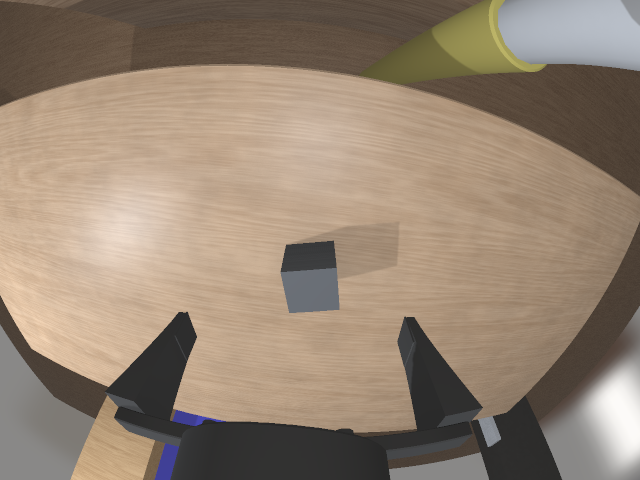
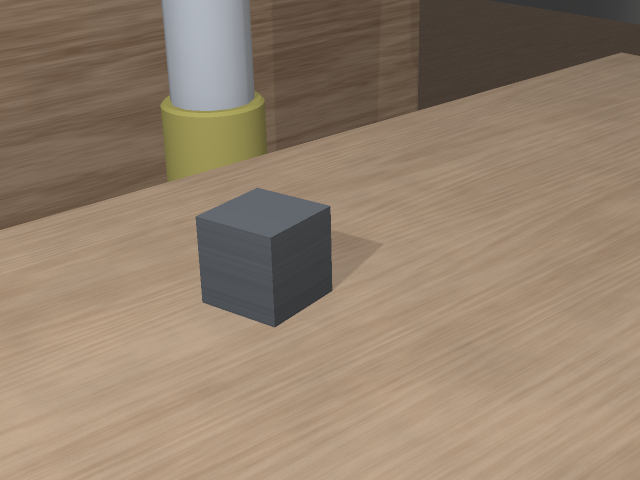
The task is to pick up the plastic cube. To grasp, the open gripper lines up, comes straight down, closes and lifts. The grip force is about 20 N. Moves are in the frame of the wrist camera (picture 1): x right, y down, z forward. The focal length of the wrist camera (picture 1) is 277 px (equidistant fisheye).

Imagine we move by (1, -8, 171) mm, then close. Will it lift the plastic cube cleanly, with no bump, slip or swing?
Yes.

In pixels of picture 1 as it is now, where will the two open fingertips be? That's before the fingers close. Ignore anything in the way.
(263, 270) and (355, 271)

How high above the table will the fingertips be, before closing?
21 mm

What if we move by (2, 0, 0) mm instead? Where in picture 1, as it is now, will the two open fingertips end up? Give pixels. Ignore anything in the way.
(197, 325) and (405, 329)

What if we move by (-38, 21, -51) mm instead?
(72, 392) and (315, 445)

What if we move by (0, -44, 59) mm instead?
(229, 234) and (376, 235)

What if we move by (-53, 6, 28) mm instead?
(140, 313) and (289, 326)

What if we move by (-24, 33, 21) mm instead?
(178, 362) and (343, 373)

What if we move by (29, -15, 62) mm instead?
(272, 278) and (416, 278)

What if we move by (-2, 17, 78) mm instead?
(237, 315) and (367, 318)

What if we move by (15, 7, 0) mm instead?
(222, 342) and (429, 341)
